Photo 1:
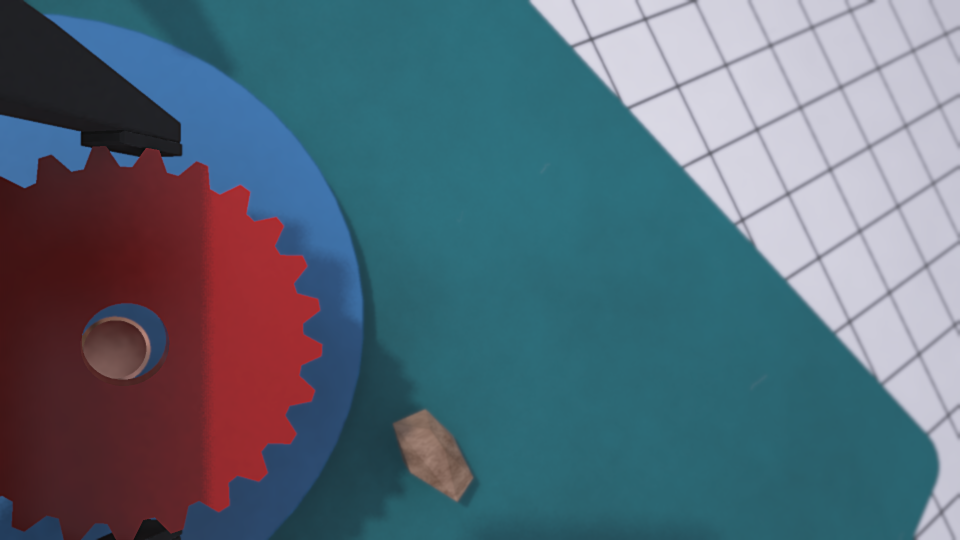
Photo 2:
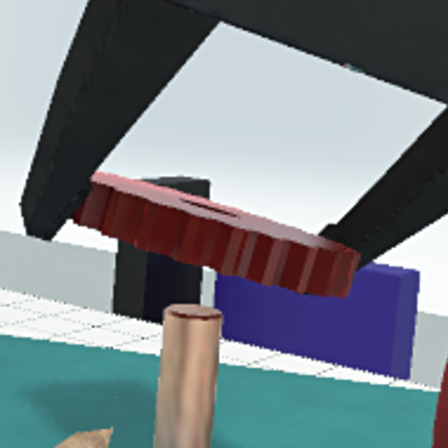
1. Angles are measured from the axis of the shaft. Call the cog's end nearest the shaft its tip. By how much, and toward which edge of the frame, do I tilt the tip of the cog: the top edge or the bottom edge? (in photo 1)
12° toward the bottom edge
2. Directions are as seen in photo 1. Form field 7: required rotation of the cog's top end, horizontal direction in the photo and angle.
Right, 3°
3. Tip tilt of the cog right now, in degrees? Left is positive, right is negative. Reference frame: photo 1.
-3°
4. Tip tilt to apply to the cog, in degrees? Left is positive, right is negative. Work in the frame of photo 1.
+3°
